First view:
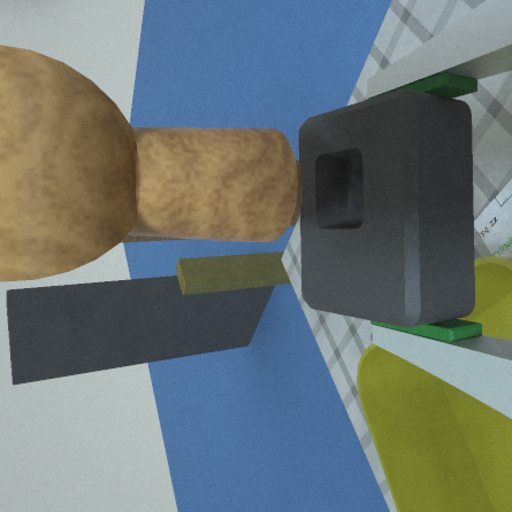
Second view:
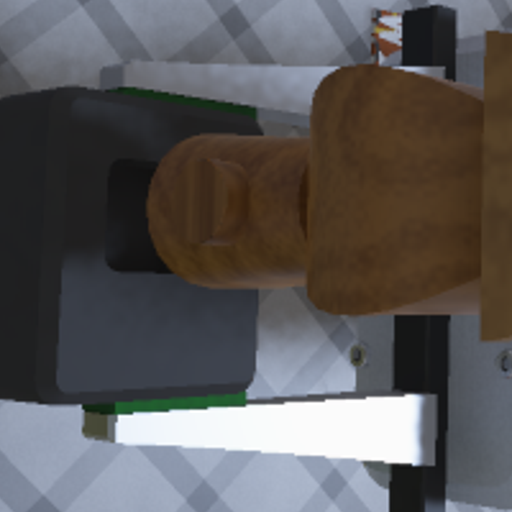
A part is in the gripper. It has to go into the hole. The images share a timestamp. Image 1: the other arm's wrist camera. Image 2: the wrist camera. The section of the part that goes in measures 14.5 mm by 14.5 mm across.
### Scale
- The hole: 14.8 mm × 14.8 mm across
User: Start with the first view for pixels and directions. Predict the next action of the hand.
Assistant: It's lined up and straight, so slide it straight in.
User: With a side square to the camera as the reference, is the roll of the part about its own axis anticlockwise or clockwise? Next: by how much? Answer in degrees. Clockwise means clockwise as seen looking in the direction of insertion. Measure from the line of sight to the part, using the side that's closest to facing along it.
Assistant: anticlockwise, 5°
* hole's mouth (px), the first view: [337, 190]
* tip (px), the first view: [292, 188]
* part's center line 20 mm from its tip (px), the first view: [184, 185]
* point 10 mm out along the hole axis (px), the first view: [293, 188]
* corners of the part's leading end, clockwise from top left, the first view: [282, 173], [302, 169], [302, 205], [283, 207]
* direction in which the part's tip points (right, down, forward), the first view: [0.79, -0.02, 0.61]
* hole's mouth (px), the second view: [156, 217]
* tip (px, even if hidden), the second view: [204, 215]
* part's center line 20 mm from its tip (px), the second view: [312, 210]
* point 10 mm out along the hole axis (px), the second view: [204, 215]
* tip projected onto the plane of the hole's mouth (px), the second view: [155, 217]
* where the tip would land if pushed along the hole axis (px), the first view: [337, 190]
